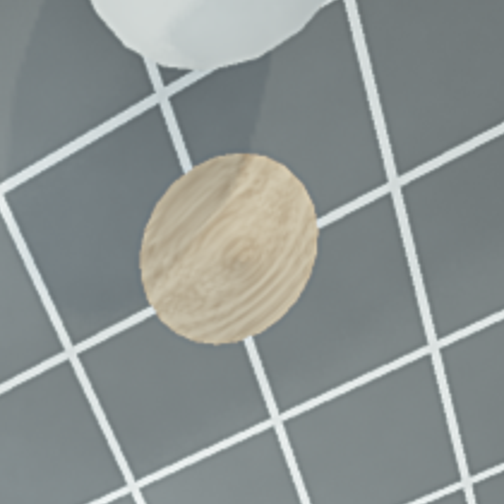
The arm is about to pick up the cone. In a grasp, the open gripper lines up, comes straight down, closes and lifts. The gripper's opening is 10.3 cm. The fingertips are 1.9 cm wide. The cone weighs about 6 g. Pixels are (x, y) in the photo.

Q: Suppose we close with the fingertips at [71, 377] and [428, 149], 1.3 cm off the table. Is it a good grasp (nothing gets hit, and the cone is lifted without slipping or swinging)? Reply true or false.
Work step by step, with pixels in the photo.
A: Way in: clear.
The fingers overlap it by 0.2 cm from their tips.
They meet a corner or a slope.
That's too steep for friction to hold.
Answer: false
